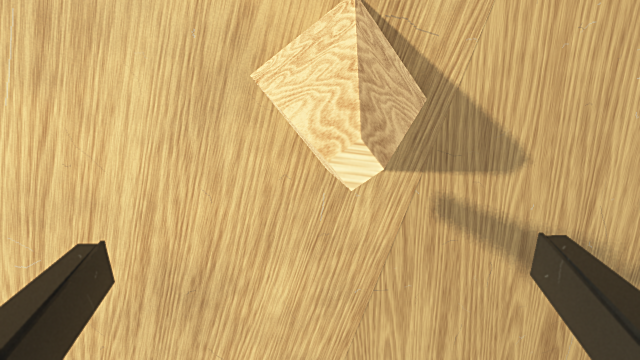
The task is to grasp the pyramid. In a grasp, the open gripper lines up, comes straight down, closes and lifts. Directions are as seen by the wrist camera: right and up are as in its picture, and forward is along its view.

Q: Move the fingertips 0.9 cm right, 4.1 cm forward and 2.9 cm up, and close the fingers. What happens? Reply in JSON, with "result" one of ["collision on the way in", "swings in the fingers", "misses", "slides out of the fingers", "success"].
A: {"result": "success"}

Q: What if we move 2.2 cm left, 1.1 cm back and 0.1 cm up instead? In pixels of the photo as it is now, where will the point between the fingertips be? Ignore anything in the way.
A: (204, 264)

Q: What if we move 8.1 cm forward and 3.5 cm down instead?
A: (321, 310)

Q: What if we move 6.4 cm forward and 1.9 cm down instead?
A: (321, 279)

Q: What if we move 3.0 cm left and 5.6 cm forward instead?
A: (231, 228)
